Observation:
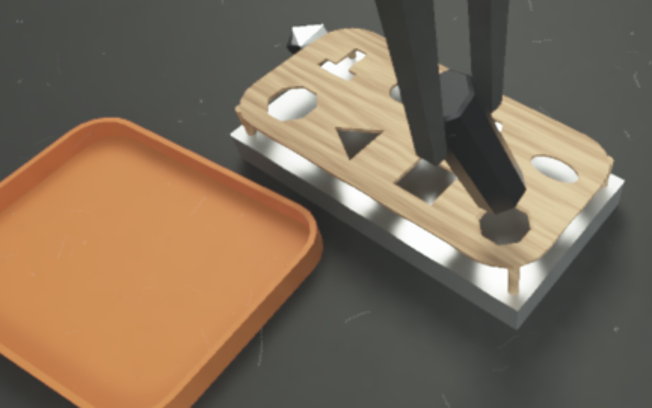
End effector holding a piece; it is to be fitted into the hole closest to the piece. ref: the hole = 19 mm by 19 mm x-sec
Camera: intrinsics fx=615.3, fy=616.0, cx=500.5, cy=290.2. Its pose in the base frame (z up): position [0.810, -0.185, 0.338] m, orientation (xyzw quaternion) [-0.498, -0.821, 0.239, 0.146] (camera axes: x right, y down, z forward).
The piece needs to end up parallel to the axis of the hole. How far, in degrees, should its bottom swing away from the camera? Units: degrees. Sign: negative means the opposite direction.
-9
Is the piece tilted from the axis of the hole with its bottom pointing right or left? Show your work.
Bottom at (501, 191)
50 mm back along its center line: (444, 100)
If it were straight, that would be at (501, 74)
The difference has a component of 57.1 px left
At about 3.48 px/mm, that's 57.1 / 3.48 = 16.4 mm
Its upper end leans asin(16.4 / 50) = 19° that way, so its bottom points right
Answer: right
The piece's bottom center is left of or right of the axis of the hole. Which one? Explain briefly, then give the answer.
Bottom at (501, 191), hole at (504, 222)
Gap along the axis ≈ 16.3 mm
Pushed straight in, it lands at (501, 220)
Its miss has a component of 3.4 px left
Scale that way ≈ 2.64 px/mm
Offset = 3.4 / 2.64 = 1.3 mm
Answer: left
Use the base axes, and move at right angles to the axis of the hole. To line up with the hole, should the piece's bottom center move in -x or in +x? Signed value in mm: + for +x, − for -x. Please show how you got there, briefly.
Move right ≈ 1.3 mm, along [-0.46, 0.89, 0.00]
Move away from the camera ≈ -1.0 mm, along [-0.89, -0.46, 0.00]
x: 1.3 × -0.46 + -1.0 × -0.89 = 0.3 mm
Answer: 0.3
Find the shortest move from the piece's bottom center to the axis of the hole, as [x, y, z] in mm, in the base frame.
[0.3, 1.6, 0.0]
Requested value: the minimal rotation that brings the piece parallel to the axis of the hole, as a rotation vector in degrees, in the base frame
[-13, -16, 0]
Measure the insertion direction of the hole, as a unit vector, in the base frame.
[0.00, 0.00, -1.00]
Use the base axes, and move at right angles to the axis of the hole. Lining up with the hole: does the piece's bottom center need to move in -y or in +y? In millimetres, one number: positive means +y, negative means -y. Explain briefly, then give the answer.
Move right ≈ 1.3 mm, along [-0.46, 0.89, 0.00]
Move away from the camera ≈ -1.0 mm, along [-0.89, -0.46, 0.00]
y: 1.3 × 0.89 + -1.0 × -0.46 = 1.6 mm
Answer: 1.6
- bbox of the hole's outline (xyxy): [478, 202, 530, 243]
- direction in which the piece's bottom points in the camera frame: [0.33, 0.39, 0.86]
